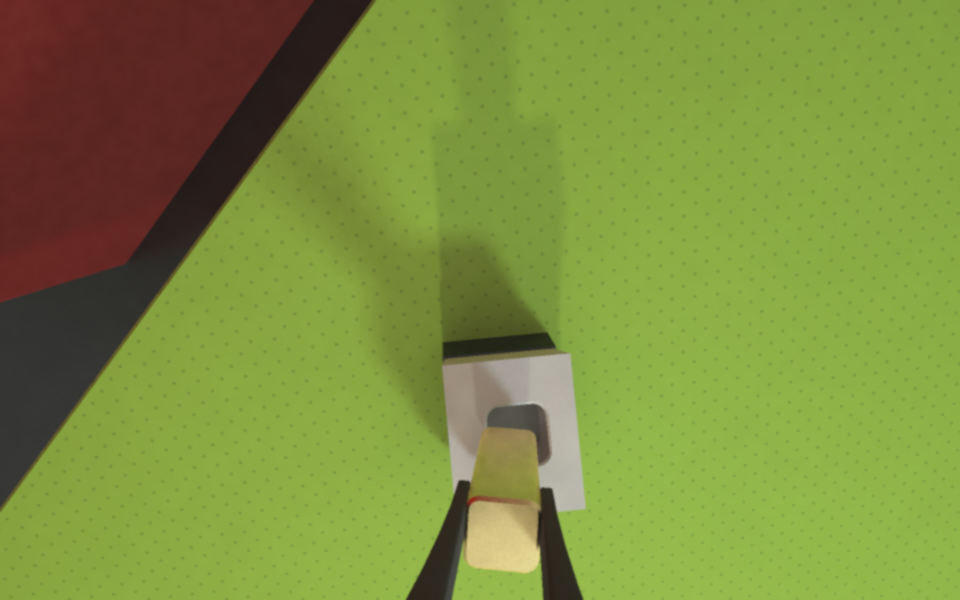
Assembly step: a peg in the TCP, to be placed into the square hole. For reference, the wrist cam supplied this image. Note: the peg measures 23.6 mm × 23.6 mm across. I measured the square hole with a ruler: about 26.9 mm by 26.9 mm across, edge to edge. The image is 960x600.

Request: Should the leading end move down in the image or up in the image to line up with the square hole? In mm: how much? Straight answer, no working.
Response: Up, 6.0 mm

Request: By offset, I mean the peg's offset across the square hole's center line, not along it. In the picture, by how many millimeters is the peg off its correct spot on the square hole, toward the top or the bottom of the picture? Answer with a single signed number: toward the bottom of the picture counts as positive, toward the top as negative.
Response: +6.0 mm

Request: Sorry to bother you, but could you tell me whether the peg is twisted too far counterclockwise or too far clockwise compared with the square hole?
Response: Clockwise

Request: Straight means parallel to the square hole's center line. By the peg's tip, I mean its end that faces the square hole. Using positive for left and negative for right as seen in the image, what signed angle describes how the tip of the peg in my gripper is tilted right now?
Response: -6°

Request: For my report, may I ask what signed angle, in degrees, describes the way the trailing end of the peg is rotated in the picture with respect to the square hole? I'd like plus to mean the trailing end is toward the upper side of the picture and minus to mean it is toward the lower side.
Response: -8°

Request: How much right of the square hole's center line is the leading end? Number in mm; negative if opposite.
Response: -5.7

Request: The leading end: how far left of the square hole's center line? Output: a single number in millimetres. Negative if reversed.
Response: 5.7
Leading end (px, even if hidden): [507, 454]
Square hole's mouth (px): [518, 435]
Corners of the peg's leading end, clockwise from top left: [484, 428], [533, 432], [530, 480], [481, 475]
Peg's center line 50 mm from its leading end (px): [503, 509]
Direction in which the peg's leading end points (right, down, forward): [0.07, -0.09, 0.99]
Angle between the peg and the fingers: 0 deg
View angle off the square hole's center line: 13 deg
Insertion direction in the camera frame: [-0.04, 0.04, 1.00]
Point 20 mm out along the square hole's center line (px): [523, 446]

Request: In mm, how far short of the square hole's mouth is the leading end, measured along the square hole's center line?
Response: Hard to tell when looking along the axis: probably 4 to 30 mm. A side view would settle it.
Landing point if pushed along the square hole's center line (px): [505, 449]
